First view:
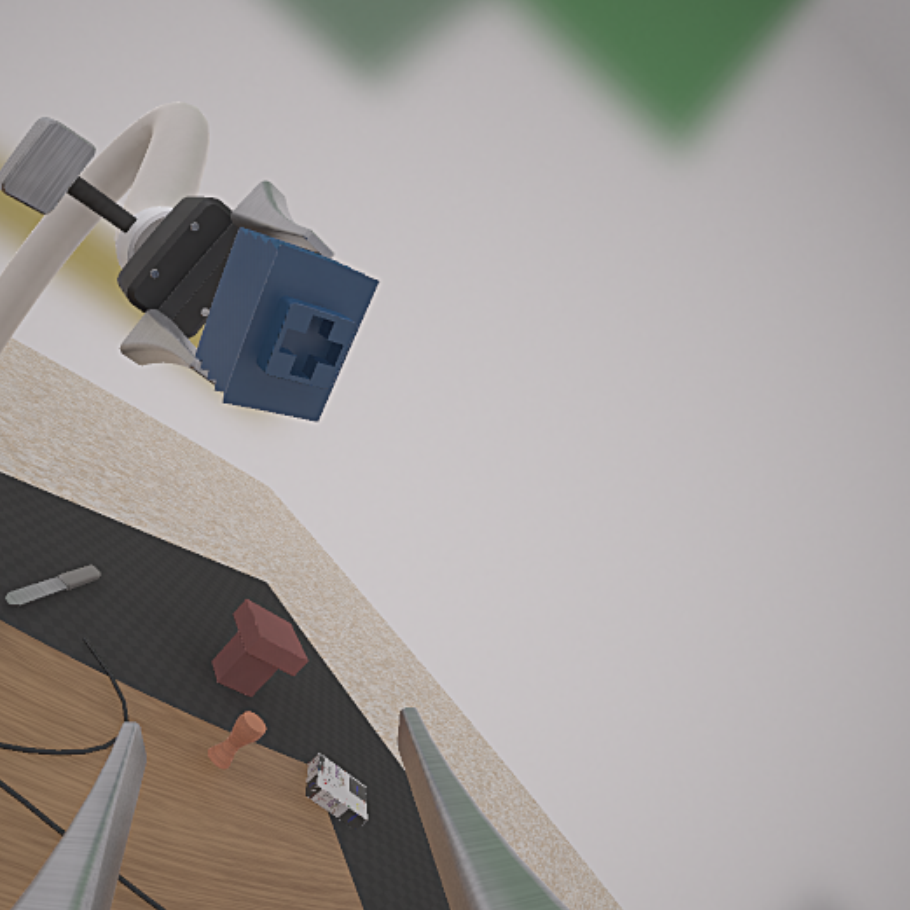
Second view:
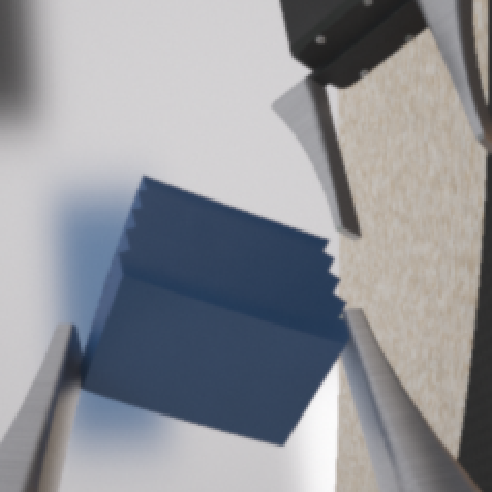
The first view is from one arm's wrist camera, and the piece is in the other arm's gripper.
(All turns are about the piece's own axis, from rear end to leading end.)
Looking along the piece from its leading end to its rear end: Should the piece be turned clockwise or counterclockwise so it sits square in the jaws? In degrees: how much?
clockwise, 23.5 deg
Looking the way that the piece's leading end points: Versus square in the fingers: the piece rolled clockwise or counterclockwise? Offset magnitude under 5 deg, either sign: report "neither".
clockwise
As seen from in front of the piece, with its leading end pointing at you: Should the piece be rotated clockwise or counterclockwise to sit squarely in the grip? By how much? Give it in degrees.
clockwise, 23.5 deg
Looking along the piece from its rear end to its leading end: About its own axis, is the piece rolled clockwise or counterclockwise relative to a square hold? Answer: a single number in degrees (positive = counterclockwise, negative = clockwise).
-23.5
